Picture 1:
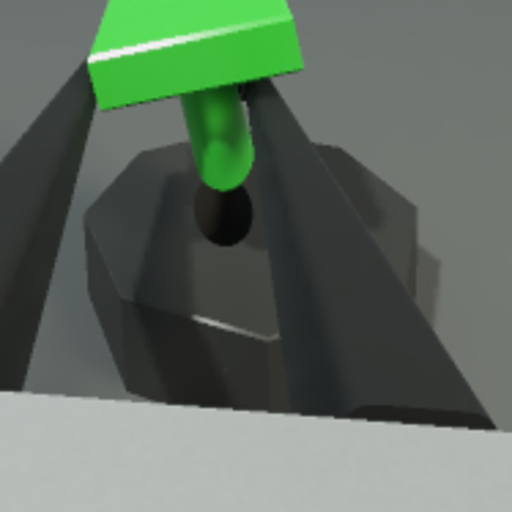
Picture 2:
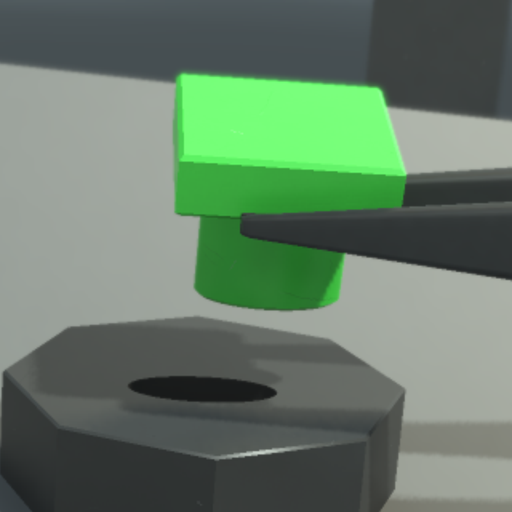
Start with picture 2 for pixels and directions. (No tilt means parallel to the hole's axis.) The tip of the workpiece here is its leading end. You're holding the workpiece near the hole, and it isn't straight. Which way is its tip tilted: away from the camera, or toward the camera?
away

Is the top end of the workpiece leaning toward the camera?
Yes

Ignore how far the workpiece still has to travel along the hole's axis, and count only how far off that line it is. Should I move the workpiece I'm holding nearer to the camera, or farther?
I should move it nearer.

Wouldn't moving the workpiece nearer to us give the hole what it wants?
Yes

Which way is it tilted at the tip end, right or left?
left

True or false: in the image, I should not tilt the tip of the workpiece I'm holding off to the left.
True

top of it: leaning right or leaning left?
right

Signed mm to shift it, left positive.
12.3 mm
